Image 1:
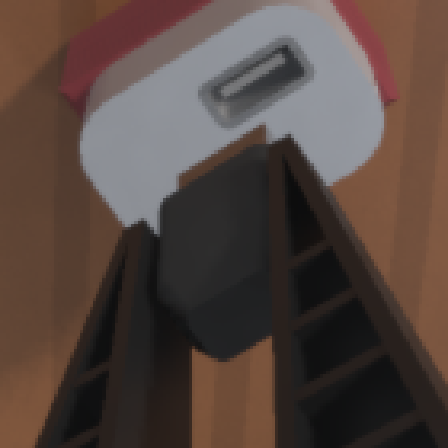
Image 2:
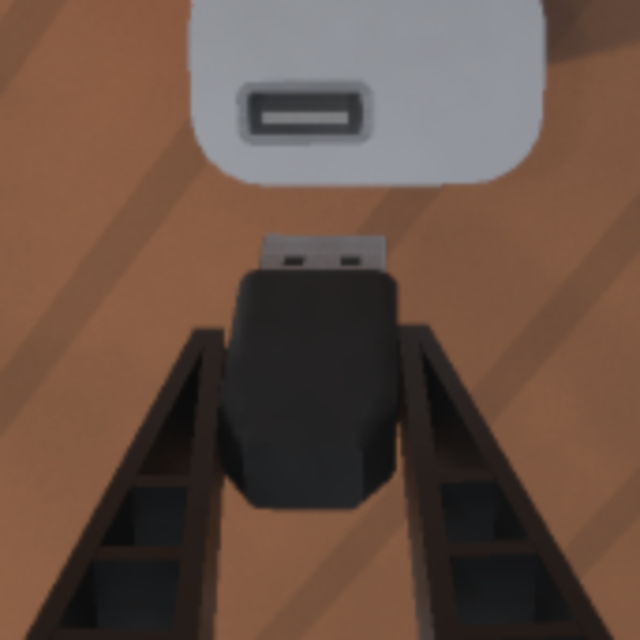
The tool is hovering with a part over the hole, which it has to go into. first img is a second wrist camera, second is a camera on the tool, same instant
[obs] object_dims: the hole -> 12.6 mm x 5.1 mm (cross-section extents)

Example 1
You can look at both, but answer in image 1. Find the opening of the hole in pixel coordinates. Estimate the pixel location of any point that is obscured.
(256, 83)
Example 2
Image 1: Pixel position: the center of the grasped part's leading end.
(230, 163)
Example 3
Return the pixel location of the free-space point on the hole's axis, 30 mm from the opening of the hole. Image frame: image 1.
(264, 178)
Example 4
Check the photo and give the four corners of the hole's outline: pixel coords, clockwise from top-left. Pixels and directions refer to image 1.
(205, 92), (286, 43), (307, 73), (226, 122)
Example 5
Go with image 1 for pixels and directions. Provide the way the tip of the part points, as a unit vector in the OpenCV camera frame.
[-0.03, -0.22, 0.97]
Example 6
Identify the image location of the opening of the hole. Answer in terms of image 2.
(304, 113)
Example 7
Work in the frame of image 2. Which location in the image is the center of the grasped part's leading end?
(325, 254)
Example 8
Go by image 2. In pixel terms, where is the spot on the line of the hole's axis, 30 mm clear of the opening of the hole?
(299, 225)
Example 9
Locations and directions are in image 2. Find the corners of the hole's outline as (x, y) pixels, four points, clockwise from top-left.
(247, 91), (362, 90), (362, 134), (248, 135)
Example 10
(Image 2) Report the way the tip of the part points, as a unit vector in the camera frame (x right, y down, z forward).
[0.04, -0.34, 0.94]
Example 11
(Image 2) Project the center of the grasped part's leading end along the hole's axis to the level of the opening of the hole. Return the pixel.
(327, 141)
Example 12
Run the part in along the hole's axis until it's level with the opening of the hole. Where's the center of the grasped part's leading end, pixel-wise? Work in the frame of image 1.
(226, 72)
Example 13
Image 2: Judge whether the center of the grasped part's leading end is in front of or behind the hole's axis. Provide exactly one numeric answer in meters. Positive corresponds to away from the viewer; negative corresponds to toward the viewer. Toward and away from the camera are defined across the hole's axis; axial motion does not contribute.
0.003
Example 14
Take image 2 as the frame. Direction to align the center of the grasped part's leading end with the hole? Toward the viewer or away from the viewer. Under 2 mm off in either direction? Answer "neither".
Toward
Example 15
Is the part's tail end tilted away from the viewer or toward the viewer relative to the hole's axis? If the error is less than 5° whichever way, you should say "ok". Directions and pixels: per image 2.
ok
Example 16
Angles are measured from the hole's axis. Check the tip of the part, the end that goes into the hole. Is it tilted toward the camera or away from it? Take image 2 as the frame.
Toward the camera
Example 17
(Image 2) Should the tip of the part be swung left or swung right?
It should be swung left.
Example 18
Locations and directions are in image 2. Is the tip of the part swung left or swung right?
It's swung right.
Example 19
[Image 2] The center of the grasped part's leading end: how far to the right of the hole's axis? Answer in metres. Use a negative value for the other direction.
0.003
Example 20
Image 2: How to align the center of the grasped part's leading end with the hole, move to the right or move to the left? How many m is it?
Left, 0.003 m
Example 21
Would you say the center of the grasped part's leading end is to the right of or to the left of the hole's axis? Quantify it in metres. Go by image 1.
Left, 0.004 m
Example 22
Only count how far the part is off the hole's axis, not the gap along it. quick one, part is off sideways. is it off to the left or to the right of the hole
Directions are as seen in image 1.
to the left
